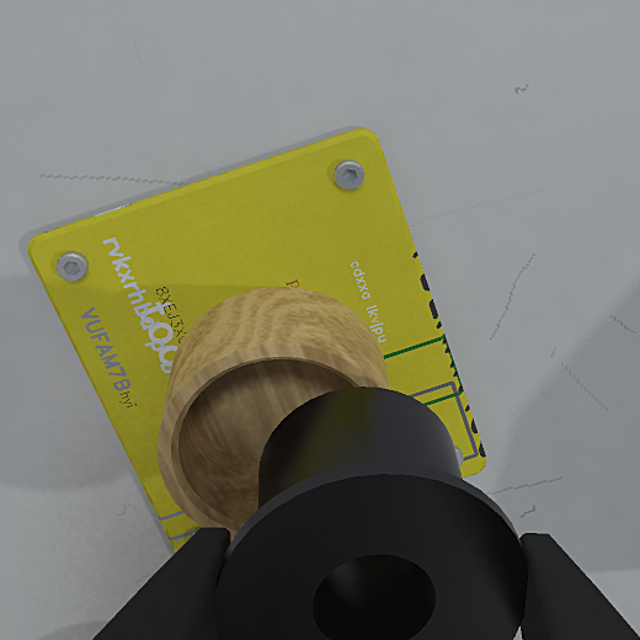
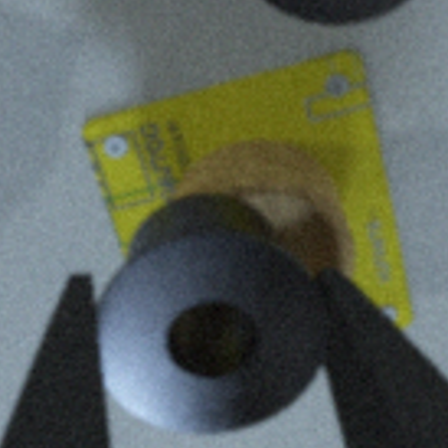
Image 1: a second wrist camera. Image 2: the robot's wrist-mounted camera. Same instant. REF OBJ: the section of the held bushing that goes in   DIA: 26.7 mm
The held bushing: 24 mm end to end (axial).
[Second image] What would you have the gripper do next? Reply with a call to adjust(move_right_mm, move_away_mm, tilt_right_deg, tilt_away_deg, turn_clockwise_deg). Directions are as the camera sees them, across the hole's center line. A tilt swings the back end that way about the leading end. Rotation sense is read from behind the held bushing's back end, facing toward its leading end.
adjust(10.0, 4.1, 0, 2, 0)
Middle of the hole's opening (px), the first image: (279, 449)
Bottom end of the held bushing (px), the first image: (358, 470)
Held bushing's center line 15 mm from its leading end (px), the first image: (368, 549)
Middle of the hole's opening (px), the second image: (263, 265)
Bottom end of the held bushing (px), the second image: (204, 263)
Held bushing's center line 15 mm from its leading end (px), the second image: (208, 310)
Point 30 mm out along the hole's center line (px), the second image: (282, 369)
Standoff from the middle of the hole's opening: 3 mm
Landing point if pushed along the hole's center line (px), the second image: (203, 254)
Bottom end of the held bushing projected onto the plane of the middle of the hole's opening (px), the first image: (357, 457)

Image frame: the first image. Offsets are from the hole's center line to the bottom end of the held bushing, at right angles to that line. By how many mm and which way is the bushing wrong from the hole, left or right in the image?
11 mm right

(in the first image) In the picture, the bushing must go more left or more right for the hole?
More left
